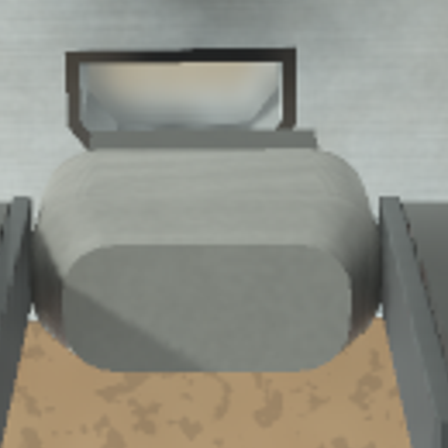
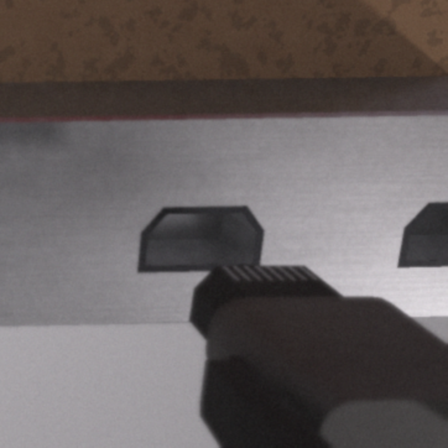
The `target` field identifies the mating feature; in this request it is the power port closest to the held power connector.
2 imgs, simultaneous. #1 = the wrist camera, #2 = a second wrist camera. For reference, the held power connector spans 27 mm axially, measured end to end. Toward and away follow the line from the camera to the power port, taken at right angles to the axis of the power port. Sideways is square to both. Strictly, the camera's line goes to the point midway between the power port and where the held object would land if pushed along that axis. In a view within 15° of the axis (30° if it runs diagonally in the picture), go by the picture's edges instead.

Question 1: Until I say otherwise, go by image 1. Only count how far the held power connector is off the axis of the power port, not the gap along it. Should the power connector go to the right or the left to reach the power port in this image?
The left

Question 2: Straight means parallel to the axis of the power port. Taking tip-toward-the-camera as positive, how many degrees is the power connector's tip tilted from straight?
-3 degrees
